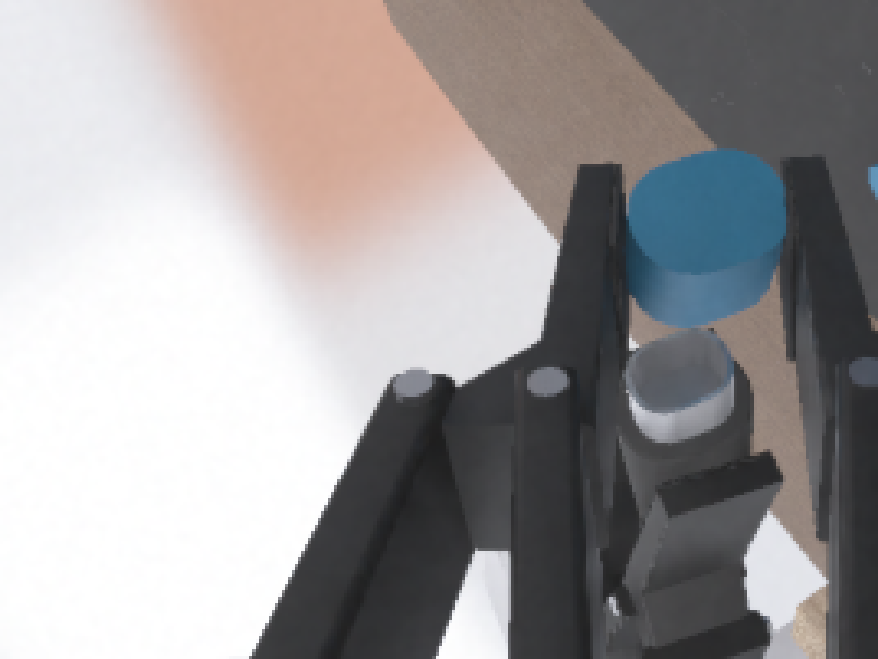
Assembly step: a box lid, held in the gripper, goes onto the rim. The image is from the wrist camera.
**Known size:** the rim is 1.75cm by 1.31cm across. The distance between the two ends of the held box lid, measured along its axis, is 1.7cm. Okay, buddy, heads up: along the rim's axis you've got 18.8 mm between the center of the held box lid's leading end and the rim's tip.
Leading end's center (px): (699, 267)
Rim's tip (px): (679, 370)
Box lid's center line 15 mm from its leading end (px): (708, 217)
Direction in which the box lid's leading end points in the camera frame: [-0.08, 0.53, 0.84]
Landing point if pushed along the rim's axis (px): (702, 323)

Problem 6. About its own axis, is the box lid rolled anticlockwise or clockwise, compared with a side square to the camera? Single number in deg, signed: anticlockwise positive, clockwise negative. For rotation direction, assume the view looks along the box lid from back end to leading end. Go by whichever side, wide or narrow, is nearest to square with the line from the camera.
+32

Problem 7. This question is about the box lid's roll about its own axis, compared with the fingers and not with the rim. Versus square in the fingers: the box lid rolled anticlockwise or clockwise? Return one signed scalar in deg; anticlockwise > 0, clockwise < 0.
+21

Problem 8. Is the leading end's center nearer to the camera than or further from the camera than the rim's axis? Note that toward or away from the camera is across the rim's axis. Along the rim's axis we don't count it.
Further

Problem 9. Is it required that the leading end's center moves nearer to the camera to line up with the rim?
Yes

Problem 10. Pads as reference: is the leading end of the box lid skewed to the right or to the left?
Left

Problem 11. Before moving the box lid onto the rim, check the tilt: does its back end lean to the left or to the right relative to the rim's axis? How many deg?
Right, 6 degrees

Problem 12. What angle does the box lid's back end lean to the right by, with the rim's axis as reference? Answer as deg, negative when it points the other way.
+6

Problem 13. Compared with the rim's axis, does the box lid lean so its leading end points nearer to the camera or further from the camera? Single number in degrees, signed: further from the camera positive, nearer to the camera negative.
+2

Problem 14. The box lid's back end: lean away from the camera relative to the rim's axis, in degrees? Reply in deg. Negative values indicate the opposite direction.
-2

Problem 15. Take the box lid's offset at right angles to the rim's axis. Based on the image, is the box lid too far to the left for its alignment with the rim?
No

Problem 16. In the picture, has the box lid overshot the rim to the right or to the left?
It has overshot to the right.
